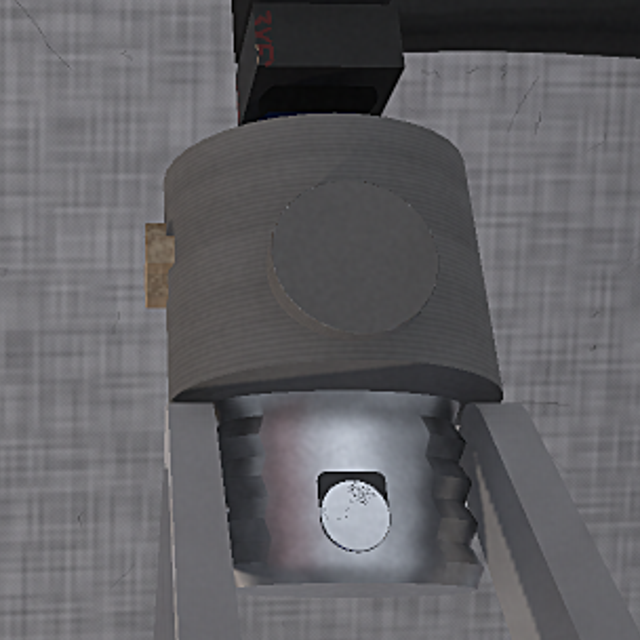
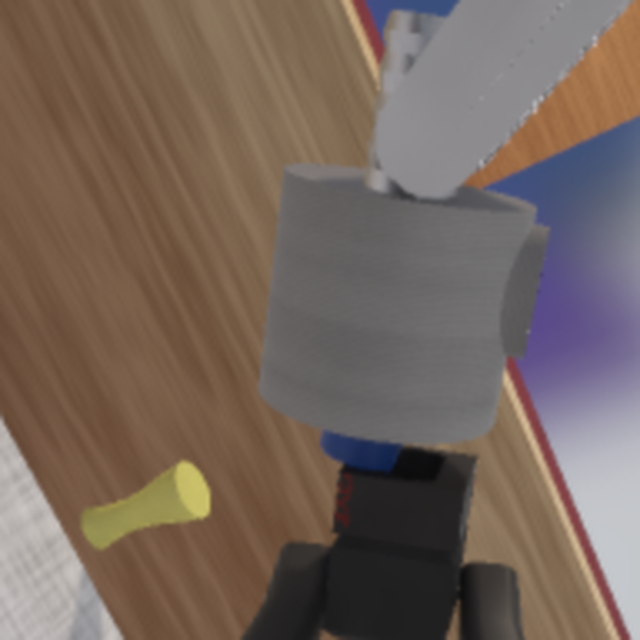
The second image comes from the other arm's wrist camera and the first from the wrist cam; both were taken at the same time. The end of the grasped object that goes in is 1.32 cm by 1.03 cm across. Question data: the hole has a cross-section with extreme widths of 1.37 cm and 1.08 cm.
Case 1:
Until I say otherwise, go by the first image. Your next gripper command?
Tilt the grasped object's tail end 3° away from the camera, pivoting on its tip. Shift the grasped object 0.1 cm right and 0.5 cm toward the camera. Then slide it straight in.
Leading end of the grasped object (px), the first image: [306, 128]
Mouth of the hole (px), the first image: [317, 102]
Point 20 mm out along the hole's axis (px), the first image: [331, 265]
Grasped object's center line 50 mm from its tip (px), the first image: [348, 566]
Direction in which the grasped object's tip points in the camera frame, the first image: [0.00, -0.88, 0.48]
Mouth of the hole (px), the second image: [411, 463]
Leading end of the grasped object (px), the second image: [369, 454]
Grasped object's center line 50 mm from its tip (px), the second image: [433, 42]
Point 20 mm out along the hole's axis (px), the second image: [429, 310]
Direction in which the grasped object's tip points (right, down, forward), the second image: [-0.15, 0.91, 0.38]
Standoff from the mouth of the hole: 0.0 cm
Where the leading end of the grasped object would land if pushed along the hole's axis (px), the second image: [368, 456]
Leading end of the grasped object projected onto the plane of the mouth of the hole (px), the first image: [306, 125]
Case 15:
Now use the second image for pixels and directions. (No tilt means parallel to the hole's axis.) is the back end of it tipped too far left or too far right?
right
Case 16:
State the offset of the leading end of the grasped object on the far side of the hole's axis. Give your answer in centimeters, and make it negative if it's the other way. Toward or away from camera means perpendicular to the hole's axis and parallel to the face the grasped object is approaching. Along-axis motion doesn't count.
0.1
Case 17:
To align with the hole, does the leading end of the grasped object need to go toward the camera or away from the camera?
Toward
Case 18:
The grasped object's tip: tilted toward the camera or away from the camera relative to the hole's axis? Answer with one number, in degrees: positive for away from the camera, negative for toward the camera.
0
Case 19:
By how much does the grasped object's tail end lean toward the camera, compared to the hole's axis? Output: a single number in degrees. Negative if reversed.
0
